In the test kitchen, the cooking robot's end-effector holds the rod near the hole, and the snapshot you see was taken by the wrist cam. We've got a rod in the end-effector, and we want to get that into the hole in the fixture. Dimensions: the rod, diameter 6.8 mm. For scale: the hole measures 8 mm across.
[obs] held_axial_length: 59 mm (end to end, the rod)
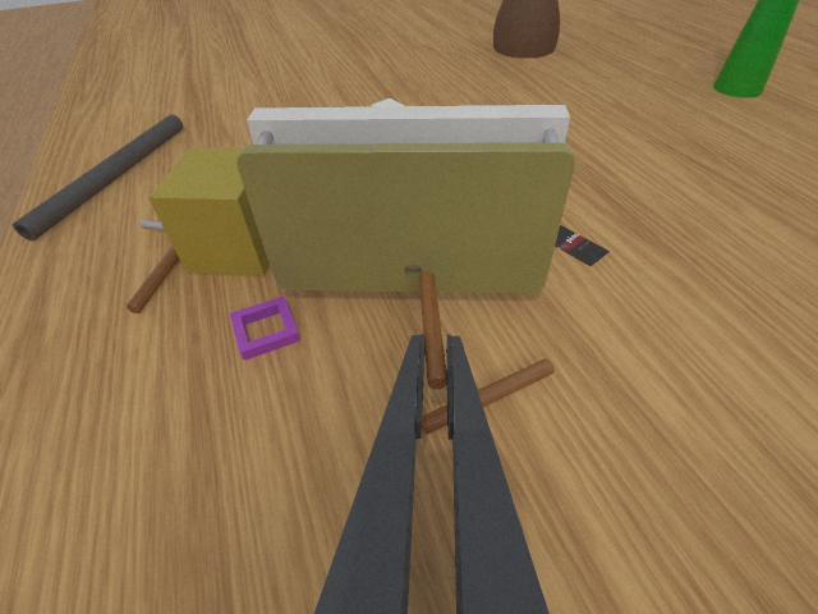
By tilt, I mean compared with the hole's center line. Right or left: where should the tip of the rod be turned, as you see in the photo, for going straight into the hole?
right
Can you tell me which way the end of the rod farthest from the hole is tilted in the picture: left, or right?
Right
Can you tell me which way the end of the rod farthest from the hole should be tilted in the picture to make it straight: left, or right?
Left
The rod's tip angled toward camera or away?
away
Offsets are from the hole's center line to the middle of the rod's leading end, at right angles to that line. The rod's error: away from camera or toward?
Toward the camera.
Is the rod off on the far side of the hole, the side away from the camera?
No
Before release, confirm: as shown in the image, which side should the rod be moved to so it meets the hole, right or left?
Left
